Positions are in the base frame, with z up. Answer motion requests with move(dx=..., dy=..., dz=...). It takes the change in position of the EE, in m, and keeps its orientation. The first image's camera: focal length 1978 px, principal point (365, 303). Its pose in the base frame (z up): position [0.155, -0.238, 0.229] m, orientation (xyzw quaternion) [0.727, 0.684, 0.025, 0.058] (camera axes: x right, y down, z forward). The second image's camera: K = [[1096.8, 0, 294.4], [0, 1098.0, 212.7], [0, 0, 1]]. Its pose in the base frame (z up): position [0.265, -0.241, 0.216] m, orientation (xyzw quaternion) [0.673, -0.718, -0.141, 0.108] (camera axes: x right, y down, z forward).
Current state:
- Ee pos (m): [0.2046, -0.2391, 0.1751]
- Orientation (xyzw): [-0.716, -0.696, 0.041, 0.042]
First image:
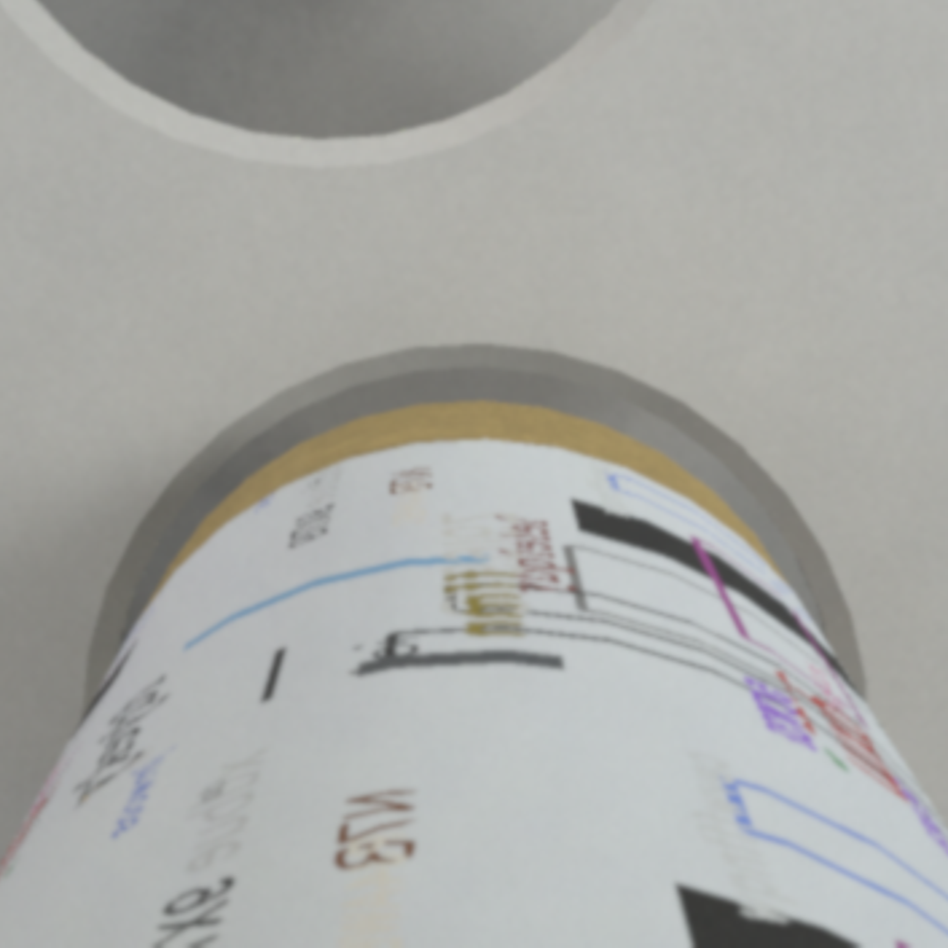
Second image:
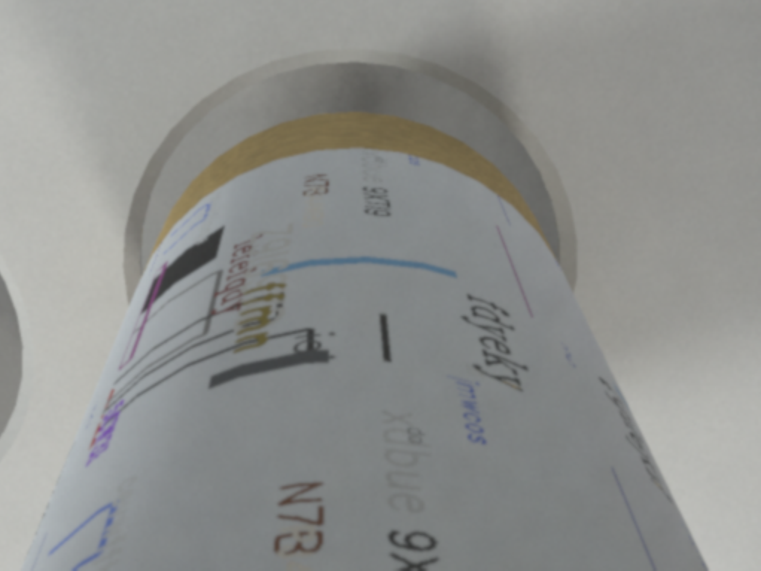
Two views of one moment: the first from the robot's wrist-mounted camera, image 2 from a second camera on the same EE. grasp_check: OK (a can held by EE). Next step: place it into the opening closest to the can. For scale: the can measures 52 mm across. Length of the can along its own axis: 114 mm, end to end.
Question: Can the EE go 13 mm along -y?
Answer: move(dx=0.0000, dy=-0.0130, dz=0.0000)

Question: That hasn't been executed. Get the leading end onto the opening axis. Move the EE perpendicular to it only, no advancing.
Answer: move(dx=0.0015, dy=-0.0001, dz=0.0000)
